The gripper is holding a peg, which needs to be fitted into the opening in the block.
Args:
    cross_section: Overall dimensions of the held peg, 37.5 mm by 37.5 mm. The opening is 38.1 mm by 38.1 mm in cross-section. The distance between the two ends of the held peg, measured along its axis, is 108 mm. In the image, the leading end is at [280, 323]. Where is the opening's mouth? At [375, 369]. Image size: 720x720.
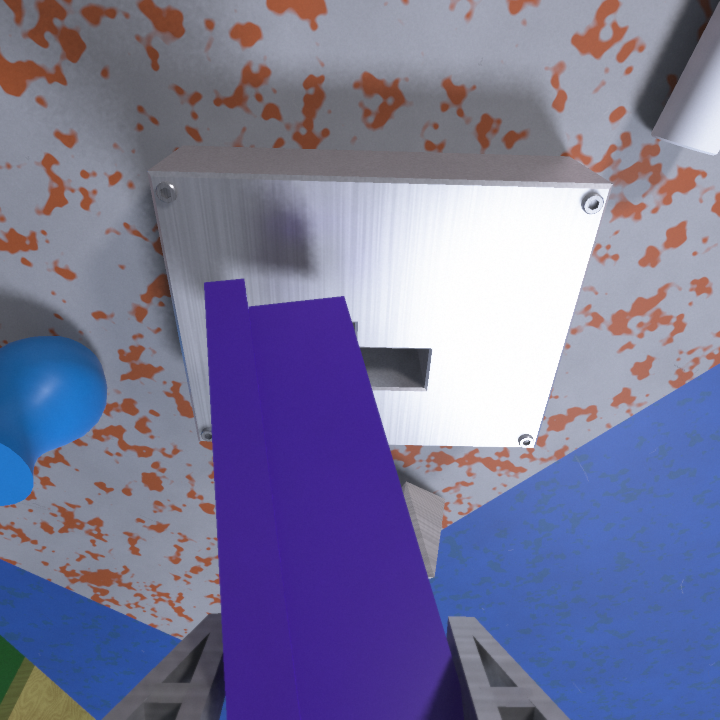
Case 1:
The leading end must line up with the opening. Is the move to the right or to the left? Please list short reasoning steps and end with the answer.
Leading end at [280, 323], opening at [375, 369]
Gap along the axis ≈ 25.1 mm
Pushed straight in, it lands at [289, 286]
Its miss has a component of 91.2 px to the left
Scale that way ≈ 2.85 px/mm
Offset = 91.2 / 2.85 = 32.0 mm
Answer: Right

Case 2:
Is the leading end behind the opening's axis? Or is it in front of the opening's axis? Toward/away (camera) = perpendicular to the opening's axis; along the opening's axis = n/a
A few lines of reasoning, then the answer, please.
Leading end at [280, 323], opening at [375, 369]
Gap along the axis ≈ 25.1 mm
Pushed straight in, it lands at [289, 286]
Its miss has a component of 76.2 px toward the viewer
Scale that way ≈ 2.46 px/mm
Offset = 76.2 / 2.46 = 31.0 mm
Answer: In front

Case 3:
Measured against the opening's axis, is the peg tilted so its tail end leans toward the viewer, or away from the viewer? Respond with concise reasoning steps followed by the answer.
If it were straight, the peg would be seen about 31° from end-on
It's seen about 47° from end-on
Its tail end leans 47 - 31 = 16° away from the viewer, so its leading end points toward the viewer
Answer: Away

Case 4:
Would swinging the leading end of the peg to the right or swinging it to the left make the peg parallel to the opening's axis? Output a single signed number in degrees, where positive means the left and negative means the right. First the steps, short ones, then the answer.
Leading end at [280, 323]
50 mm back along its center line: [307, 478]
If it were straight, that would be at [251, 440]
The difference has a component of 54.6 px to the right
At about 4.53 px/mm, that's 54.6 / 4.53 = 12.1 mm
Its tail end leans asin(12.1 / 50) = 14° that way, so its leading end points to the left
Answer: -14
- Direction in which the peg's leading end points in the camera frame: [-0.22, -0.76, 0.62]
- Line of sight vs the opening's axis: 35 deg
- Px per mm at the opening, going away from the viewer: 2.2
